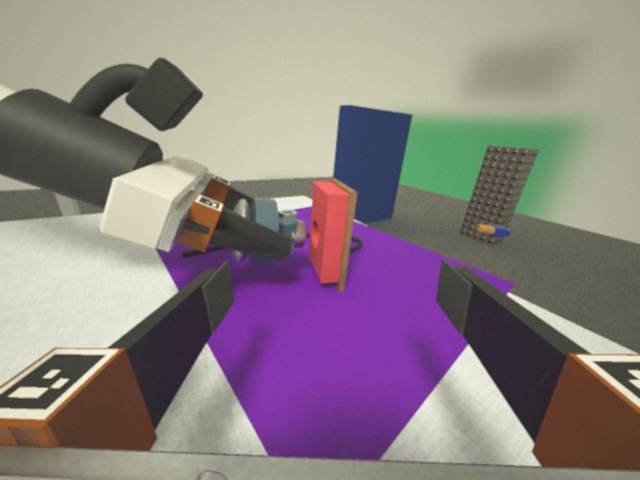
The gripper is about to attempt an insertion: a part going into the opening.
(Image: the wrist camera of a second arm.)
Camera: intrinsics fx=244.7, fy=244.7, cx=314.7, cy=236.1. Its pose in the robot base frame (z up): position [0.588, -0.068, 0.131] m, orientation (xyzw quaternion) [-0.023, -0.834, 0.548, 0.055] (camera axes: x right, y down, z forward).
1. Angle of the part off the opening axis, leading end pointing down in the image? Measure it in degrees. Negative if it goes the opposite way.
4.4

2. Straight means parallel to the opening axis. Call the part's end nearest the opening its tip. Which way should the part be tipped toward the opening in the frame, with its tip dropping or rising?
rising

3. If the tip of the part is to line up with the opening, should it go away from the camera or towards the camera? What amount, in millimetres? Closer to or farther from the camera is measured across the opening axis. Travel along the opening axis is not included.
Can't tell exactly from this view: somewhere between 3 mm towards and 14 mm away. I'd look again from closer, or from another side.

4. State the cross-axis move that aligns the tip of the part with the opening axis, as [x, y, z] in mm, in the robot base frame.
[0.2, -1.4, -1.3]

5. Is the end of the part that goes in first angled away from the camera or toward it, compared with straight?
away

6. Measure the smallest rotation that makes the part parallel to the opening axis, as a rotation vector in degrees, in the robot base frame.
[-1, 6, -4]

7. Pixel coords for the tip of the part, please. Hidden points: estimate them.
[302, 234]

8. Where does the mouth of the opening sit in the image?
[315, 234]

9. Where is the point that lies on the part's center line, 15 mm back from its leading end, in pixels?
[286, 233]

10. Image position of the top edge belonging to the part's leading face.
[302, 221]

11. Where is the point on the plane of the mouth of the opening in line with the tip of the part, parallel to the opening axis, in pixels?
[315, 233]

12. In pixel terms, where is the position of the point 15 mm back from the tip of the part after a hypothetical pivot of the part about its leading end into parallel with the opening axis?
[286, 234]
